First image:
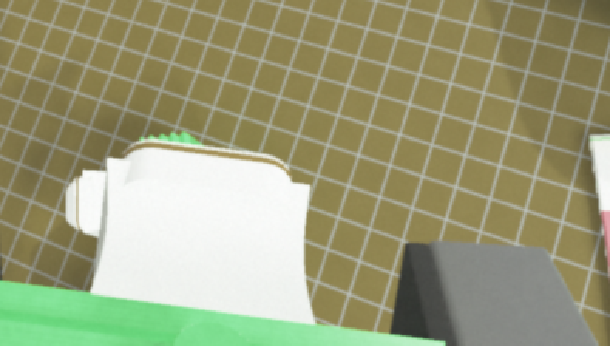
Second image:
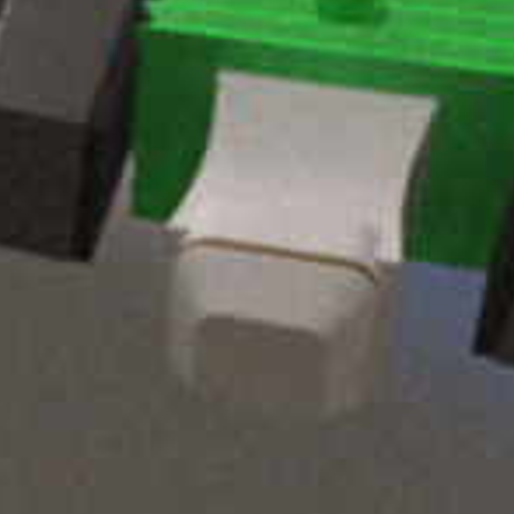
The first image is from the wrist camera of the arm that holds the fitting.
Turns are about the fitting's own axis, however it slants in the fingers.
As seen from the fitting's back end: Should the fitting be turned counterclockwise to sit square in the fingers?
yes
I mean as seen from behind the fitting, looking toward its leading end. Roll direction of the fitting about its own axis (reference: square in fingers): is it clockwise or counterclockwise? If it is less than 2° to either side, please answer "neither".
clockwise
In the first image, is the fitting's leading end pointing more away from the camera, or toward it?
away
